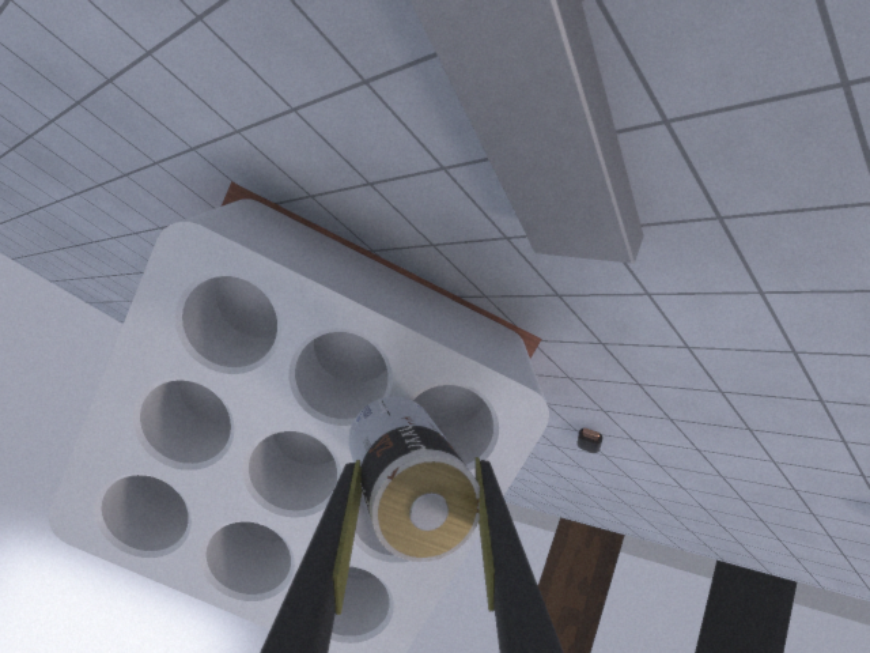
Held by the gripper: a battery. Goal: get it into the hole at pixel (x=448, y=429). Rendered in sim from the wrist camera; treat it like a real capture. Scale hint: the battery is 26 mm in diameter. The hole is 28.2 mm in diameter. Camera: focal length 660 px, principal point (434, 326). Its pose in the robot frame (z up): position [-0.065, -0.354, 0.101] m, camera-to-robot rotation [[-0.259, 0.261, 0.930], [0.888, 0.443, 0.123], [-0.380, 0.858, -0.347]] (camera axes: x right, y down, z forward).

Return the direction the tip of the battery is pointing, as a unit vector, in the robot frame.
[0.91, -0.16, -0.39]
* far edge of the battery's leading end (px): (390, 478)
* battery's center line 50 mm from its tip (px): (428, 510)
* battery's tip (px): (391, 437)
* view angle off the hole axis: 26°

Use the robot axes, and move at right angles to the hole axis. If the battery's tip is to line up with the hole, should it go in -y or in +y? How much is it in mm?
+y, 14.8 mm
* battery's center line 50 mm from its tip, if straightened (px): (375, 535)

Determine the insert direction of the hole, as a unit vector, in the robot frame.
[0.81, 0.00, -0.58]

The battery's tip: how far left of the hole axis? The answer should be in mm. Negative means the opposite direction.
17.0

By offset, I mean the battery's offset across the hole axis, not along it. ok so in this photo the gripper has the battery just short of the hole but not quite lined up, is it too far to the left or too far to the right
too far to the left

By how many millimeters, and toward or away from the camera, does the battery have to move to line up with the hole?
2.2 mm toward the camera.
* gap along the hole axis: 3.9 mm
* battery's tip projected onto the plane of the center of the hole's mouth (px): (392, 432)
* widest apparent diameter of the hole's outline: 92 px
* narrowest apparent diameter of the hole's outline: 83 px

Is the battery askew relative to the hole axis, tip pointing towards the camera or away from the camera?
away

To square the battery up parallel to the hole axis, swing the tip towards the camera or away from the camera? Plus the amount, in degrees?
towards, 8°
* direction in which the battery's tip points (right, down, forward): [-0.23, -0.17, 0.96]

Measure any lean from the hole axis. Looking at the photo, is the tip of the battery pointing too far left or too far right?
It's pointing too far left.

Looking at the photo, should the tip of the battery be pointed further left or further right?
It should be pointed further right.
